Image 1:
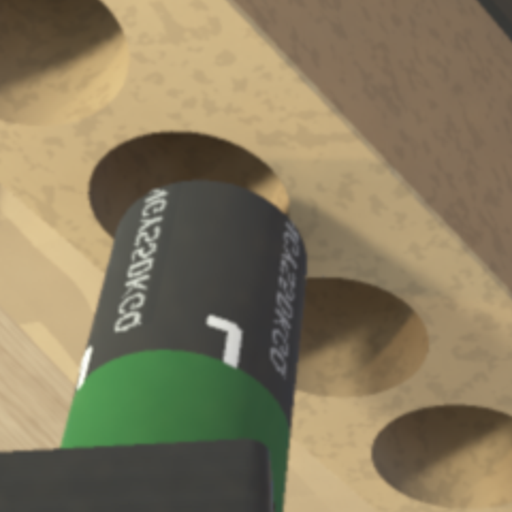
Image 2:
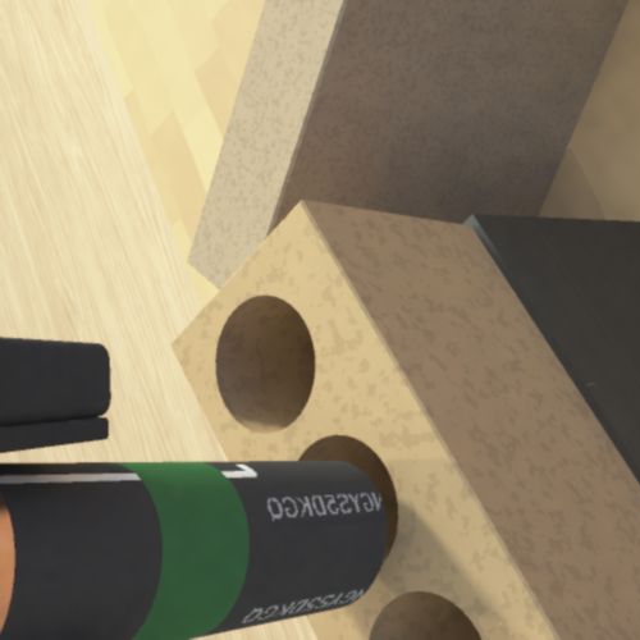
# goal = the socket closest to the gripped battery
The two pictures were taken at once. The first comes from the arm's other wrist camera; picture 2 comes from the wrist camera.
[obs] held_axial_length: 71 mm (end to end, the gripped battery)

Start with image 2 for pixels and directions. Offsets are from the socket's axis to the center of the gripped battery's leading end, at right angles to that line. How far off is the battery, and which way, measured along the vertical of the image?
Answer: 3.3 mm toward the bottom
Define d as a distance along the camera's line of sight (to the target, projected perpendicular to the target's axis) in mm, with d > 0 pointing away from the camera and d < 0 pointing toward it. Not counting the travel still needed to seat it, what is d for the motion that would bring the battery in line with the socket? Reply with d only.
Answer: 2.1
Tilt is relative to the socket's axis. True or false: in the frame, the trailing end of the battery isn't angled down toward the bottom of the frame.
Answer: True
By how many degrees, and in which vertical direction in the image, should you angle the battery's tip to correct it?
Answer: 7° up
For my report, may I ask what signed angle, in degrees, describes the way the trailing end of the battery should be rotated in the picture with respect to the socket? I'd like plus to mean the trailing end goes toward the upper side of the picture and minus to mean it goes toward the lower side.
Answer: -7°
